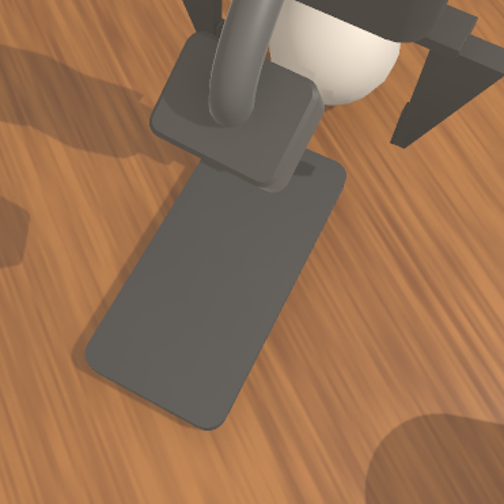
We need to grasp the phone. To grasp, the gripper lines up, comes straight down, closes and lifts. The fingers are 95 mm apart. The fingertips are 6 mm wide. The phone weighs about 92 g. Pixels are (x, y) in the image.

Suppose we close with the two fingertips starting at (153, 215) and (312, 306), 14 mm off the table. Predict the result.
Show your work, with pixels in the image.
Way in: clear.
Between the pads: nothing. They close 5 mm short of it.
Answer: The fingers miss it, and close on air.
